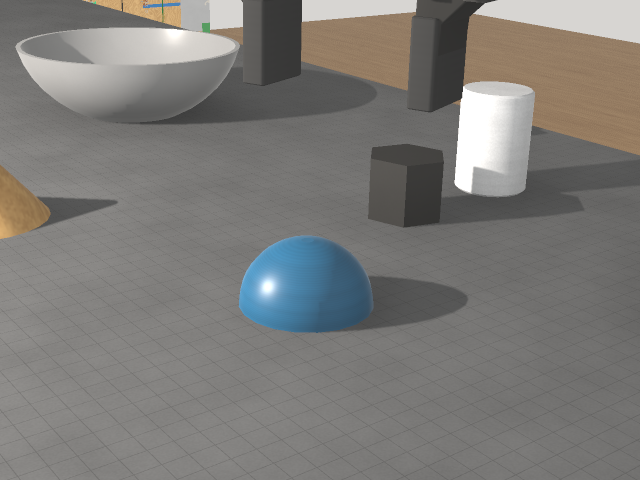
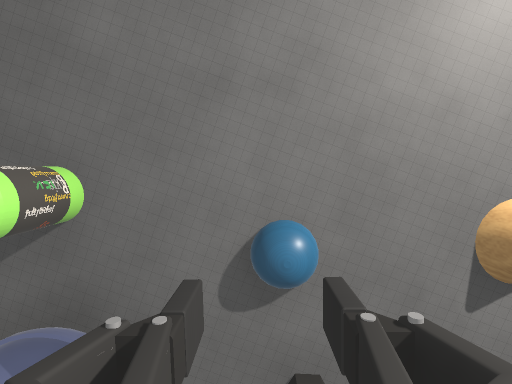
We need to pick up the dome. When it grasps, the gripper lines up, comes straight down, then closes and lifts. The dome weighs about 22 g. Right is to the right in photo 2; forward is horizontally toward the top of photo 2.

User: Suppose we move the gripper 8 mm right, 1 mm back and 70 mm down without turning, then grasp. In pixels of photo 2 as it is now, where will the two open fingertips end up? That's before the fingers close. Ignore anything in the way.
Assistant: (235, 259) and (312, 258)

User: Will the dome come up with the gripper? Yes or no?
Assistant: No

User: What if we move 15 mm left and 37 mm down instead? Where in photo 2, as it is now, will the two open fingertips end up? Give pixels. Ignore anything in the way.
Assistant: (190, 275) and (282, 273)

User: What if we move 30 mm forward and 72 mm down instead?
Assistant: (223, 216) and (300, 214)
